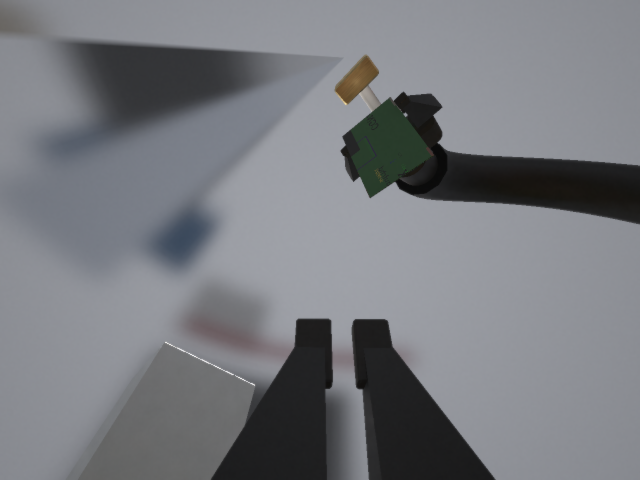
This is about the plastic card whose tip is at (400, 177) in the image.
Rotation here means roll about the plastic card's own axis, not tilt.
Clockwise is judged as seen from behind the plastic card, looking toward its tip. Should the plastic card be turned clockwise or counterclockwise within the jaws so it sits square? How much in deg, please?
6 degrees clockwise
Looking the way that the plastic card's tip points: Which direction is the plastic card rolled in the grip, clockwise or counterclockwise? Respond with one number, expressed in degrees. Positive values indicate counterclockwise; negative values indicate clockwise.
6
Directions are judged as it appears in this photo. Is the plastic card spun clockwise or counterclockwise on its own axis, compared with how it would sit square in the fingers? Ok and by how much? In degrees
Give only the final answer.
6 degrees clockwise
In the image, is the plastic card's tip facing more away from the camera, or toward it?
Toward
